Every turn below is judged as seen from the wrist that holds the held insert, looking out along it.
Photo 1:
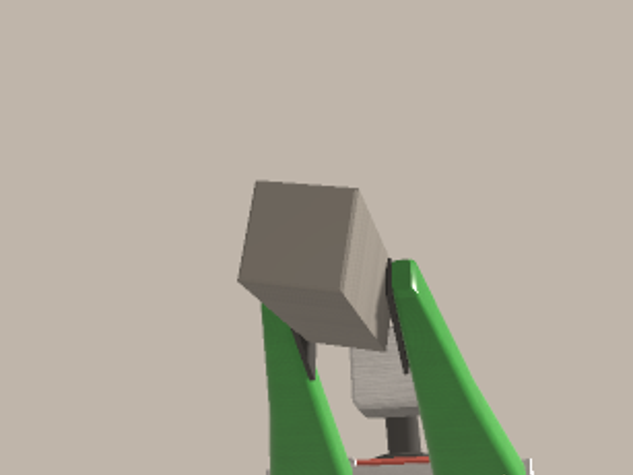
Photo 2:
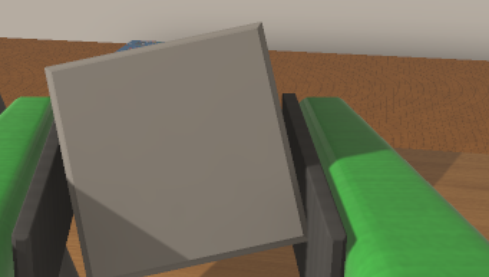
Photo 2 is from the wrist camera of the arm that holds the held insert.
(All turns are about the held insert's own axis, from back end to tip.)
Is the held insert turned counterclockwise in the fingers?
yes

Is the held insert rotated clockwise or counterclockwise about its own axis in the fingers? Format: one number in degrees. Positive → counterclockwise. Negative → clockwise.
12
